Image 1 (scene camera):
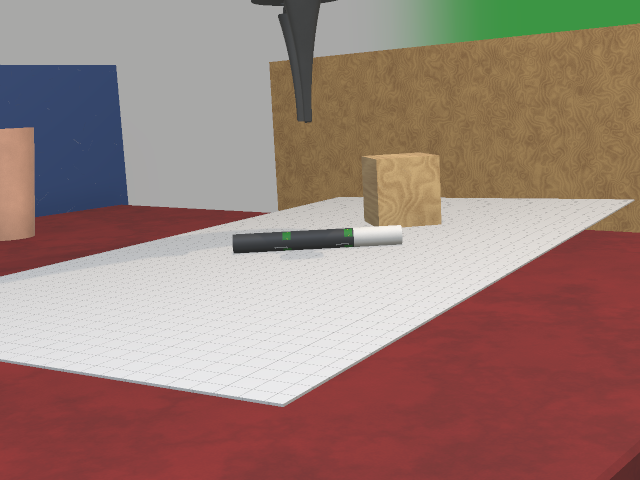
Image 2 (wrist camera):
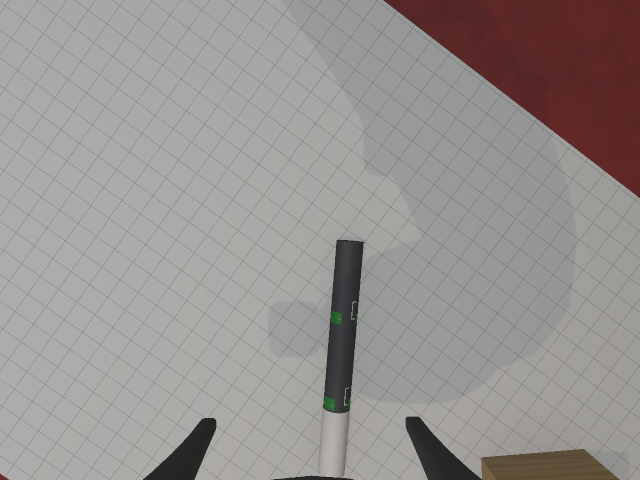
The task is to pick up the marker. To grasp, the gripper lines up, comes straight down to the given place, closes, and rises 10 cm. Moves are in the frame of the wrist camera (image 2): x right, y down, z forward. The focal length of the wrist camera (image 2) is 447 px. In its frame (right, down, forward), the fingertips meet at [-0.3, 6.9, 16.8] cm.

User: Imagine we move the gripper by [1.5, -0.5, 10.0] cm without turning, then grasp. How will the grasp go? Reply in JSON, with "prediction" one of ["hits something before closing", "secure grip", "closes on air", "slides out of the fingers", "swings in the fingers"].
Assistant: {"prediction": "secure grip"}

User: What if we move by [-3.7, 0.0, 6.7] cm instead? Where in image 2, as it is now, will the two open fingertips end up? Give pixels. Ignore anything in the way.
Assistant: [175, 371] and [310, 370]

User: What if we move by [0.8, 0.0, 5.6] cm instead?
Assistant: [258, 377] and [400, 376]

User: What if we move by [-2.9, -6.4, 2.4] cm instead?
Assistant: [161, 252] and [327, 251]

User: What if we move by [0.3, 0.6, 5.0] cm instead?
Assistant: [245, 394] and [391, 392]

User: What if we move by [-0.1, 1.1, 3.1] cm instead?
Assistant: [231, 420] and [390, 419]

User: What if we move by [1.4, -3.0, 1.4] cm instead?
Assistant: [260, 336] and [434, 335]
